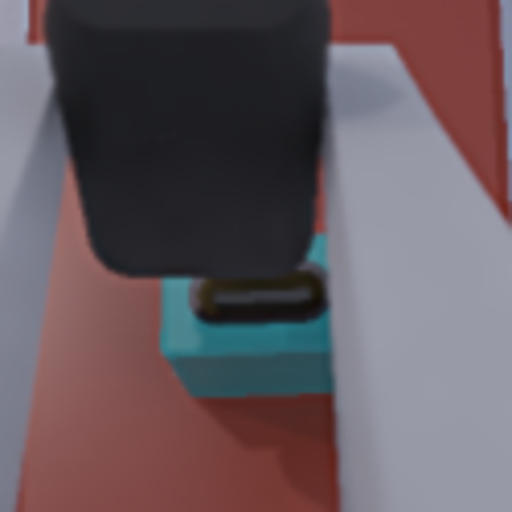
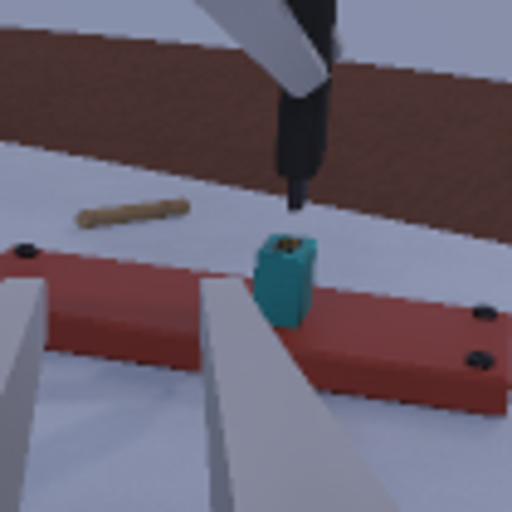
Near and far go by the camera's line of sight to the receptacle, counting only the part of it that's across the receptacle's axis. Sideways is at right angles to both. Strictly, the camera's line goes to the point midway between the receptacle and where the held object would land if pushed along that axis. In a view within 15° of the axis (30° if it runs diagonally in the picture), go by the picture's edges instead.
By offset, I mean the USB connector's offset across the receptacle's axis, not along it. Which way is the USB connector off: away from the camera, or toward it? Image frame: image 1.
away
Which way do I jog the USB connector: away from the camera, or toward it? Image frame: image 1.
toward
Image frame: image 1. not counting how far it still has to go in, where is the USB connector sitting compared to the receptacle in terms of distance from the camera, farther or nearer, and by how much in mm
farther, 1.7 mm
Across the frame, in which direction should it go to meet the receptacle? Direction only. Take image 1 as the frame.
right
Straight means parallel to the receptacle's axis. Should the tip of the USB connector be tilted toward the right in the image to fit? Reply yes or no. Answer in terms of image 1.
yes
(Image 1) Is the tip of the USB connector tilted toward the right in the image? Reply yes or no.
no
